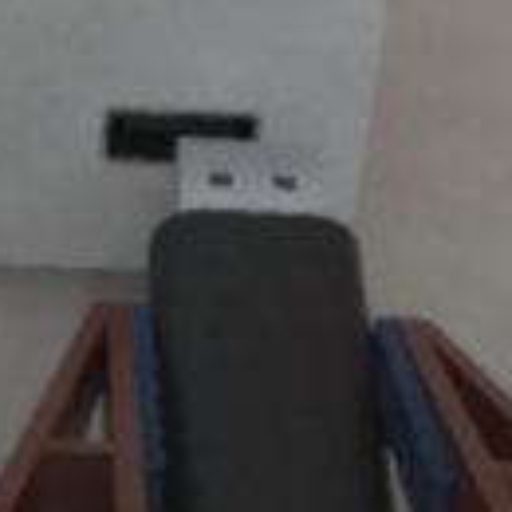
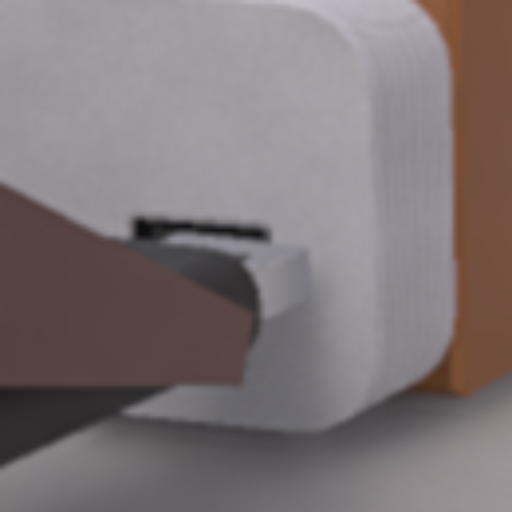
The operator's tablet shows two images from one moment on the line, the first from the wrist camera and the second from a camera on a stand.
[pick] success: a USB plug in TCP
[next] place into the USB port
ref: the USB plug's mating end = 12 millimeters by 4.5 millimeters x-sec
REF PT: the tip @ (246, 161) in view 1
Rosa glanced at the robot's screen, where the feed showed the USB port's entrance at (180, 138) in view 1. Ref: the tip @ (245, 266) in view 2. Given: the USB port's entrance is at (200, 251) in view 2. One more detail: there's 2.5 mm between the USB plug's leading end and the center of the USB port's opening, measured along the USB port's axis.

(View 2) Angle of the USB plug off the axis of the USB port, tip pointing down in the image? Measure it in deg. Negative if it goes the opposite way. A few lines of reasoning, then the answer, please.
Tip at (245, 266)
10 mm back along its center line: (181, 292)
If it were straight, that would be at (180, 292)
The difference has a component of 0.0 px down in the image
At about 12.81 px/mm, that's 0.0 / 12.81 = 0.0 mm
Its tail end leans asin(0.0 / 10) = 0° that way
Answer: 0
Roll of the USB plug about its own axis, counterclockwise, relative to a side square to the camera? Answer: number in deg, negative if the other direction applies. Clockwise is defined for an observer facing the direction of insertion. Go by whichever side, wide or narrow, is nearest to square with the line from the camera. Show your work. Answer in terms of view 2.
Across its tip, its midline runs from (244, 239) to (245, 293)
Square to the camera, that would run from (234, 241) to (256, 291)
So it's rolled about 25° clockwise
Answer: -25
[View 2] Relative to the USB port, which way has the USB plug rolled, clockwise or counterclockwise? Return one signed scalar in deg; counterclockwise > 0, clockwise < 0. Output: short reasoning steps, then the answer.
Across its tip, its midline runs from (244, 239) to (245, 293)
Matched to the USB port, that would run from (244, 239) to (246, 293)
So it's rolled about 1° clockwise
Answer: -1
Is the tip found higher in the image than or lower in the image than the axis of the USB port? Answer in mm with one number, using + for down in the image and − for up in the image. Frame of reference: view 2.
2.5
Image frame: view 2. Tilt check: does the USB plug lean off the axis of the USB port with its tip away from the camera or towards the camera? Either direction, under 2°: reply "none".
none
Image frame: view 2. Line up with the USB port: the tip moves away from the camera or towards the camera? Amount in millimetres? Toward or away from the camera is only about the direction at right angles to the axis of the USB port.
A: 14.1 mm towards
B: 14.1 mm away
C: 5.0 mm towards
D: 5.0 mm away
D
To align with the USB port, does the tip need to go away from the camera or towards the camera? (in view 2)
away
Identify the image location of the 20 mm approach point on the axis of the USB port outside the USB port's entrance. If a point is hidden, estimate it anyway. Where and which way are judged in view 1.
(184, 291)
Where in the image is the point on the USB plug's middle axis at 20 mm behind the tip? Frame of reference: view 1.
(257, 318)
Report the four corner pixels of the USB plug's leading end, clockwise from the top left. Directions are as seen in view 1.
(177, 135), (320, 144), (313, 186), (173, 178)
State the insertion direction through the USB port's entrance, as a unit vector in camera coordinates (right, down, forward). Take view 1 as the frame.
[0.00, -0.65, 0.76]
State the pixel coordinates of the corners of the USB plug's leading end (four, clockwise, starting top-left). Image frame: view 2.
(179, 232), (311, 247), (311, 300), (180, 285)
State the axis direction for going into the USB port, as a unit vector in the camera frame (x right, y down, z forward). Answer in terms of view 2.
[0.25, -0.21, 0.94]
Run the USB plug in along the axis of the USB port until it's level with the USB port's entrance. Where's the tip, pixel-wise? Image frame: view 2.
(260, 260)
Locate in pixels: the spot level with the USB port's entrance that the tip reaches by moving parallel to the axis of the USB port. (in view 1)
(245, 143)
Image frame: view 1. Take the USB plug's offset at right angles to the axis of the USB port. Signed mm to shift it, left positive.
5.5 mm
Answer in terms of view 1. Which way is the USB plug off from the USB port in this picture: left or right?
right
